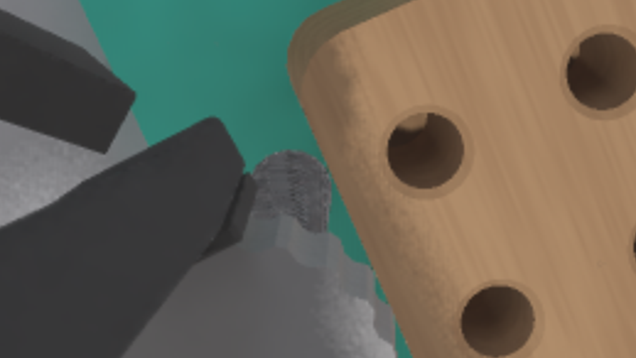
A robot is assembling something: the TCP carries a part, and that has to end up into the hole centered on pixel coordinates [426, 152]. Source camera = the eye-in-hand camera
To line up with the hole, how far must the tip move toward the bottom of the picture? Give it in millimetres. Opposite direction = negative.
1.3
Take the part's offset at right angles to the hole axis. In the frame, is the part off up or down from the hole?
up
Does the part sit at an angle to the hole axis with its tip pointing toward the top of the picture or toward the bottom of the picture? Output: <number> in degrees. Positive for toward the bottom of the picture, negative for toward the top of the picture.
-3.6
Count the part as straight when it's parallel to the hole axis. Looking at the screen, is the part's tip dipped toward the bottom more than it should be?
No
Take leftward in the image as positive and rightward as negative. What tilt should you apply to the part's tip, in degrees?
7.1°
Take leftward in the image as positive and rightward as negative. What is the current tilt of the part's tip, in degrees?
-7.1°
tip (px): (290, 189)
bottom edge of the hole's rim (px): (426, 191)
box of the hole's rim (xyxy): [387, 113, 465, 191]
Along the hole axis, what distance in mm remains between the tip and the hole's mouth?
Hard to tell from nearly end-on: roughly 19 to 43 mm. A look from the side would settle it.
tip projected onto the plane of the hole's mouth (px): (279, 148)
